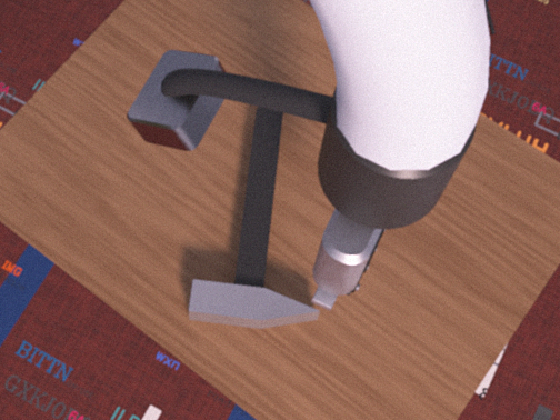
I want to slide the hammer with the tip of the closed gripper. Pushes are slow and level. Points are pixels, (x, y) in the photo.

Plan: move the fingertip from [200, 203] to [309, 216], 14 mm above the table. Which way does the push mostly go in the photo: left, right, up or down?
right

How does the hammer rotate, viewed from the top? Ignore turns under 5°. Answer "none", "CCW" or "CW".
CW
